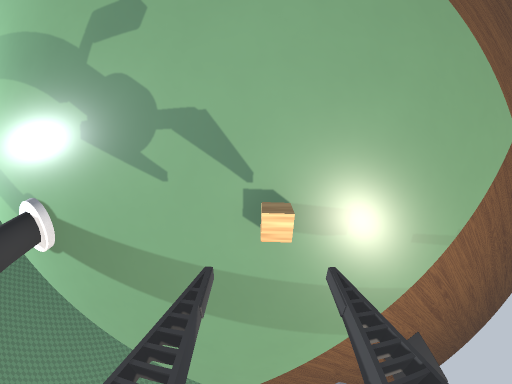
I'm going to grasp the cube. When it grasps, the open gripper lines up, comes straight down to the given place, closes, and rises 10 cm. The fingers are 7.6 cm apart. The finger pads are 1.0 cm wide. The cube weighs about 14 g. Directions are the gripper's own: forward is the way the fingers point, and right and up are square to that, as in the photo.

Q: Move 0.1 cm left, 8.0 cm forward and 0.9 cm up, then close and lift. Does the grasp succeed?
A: Yes.

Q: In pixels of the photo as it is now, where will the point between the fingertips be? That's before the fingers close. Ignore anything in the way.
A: [266, 214]

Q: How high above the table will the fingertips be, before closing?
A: 1.1 cm

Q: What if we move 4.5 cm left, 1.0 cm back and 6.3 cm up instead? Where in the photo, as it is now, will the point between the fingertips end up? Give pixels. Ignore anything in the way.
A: [190, 184]

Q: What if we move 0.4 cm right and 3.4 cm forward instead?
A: [274, 248]

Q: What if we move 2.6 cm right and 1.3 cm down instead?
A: [307, 287]

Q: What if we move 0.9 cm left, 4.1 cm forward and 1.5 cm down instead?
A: [257, 258]
